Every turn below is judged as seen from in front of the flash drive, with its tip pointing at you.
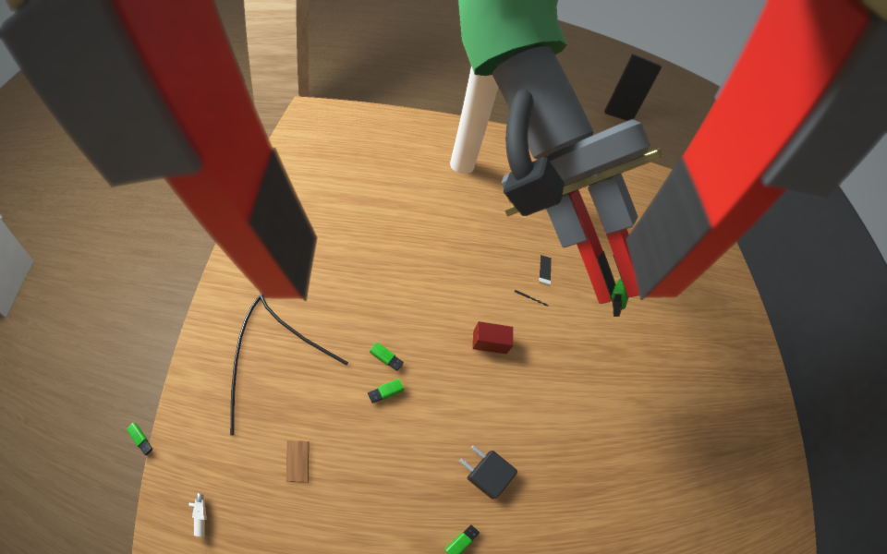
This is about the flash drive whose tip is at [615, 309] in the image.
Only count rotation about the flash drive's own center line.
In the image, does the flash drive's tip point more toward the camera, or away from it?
toward

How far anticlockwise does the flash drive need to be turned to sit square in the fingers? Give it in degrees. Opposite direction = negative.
16
